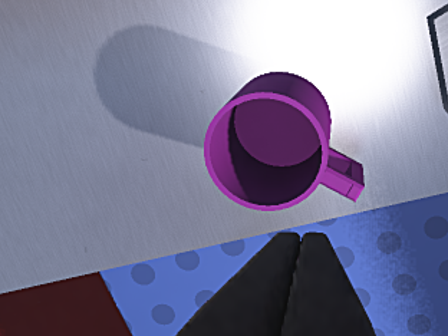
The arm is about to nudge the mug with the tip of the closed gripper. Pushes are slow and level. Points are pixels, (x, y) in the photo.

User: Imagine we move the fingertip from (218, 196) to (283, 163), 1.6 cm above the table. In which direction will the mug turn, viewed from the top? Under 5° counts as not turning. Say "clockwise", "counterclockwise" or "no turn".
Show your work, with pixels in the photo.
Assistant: In the photo, it goes mostly right.
The center of mass is at (283, 137). Projected to the push's height, it's at (286, 131).
The push's line passes below the center of mass.
Pushing right, below the center of mass, turns it counterclockwise.
Answer: counterclockwise
